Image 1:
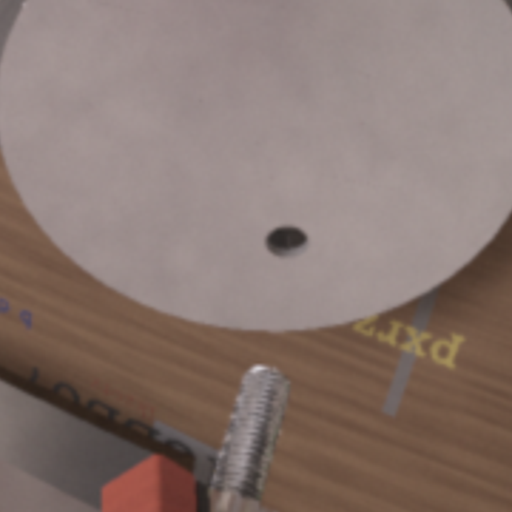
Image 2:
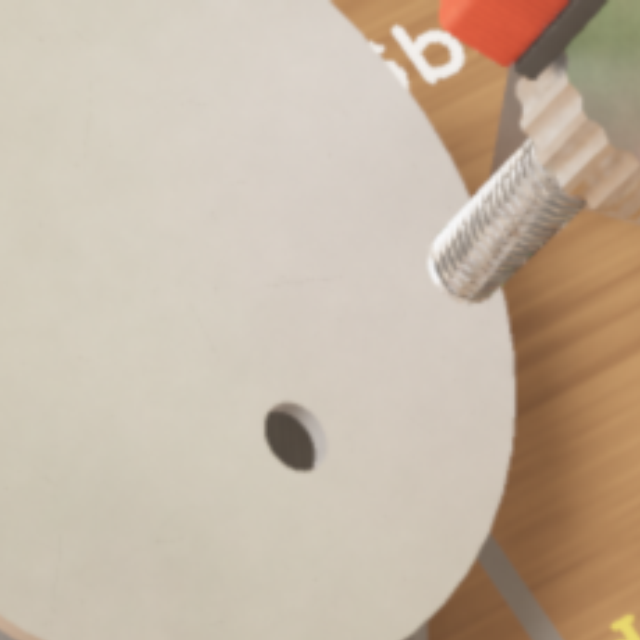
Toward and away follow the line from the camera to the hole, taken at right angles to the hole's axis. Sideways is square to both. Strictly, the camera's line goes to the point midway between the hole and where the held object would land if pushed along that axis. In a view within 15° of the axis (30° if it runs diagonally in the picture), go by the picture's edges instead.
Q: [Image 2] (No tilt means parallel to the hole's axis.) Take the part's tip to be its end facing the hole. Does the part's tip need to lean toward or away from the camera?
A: It needs to lean toward the camera.
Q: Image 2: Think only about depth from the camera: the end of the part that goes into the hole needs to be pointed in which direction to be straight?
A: Toward the camera
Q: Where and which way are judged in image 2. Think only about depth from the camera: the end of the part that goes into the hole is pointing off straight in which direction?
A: Away from the camera
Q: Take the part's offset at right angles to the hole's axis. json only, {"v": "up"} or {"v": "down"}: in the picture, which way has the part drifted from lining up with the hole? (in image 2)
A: {"v": "up"}
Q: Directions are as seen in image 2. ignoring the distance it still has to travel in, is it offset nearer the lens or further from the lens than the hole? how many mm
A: nearer the lens, 2.1 mm
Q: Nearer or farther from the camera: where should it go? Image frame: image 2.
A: farther
